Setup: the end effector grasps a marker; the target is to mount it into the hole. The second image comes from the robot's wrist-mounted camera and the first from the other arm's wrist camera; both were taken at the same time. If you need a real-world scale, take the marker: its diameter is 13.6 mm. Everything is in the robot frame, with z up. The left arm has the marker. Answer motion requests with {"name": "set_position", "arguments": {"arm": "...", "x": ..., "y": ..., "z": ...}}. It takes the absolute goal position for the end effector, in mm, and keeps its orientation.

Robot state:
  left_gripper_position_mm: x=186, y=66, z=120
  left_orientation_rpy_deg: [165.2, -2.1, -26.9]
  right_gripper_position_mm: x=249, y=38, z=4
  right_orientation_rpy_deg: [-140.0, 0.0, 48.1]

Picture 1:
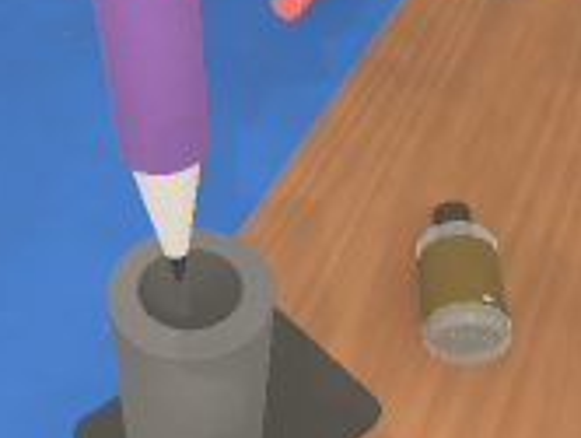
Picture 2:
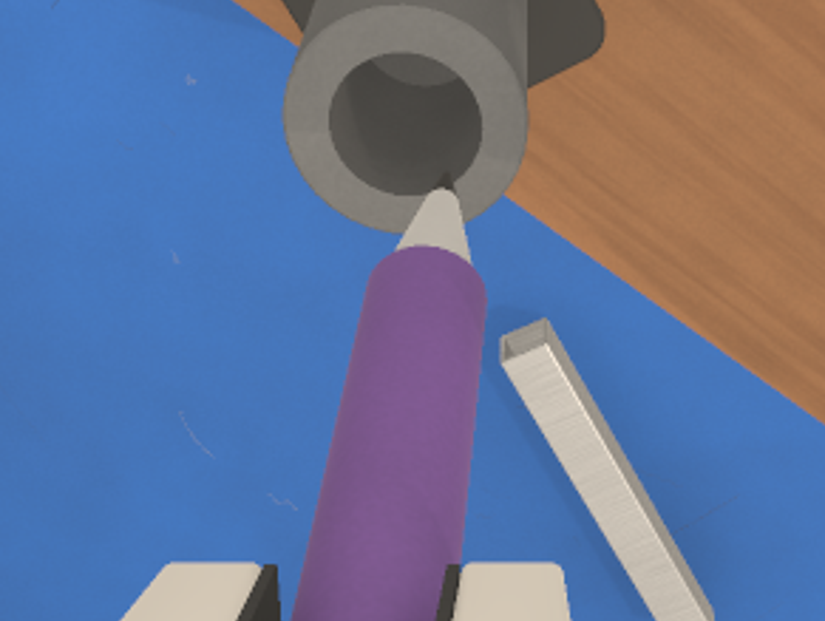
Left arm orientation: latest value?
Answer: [165.2, -2.1, -26.9]

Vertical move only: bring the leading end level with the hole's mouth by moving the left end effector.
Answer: {"name": "set_position", "arguments": {"arm": "left", "x": 186, "y": 66, "z": 110}}
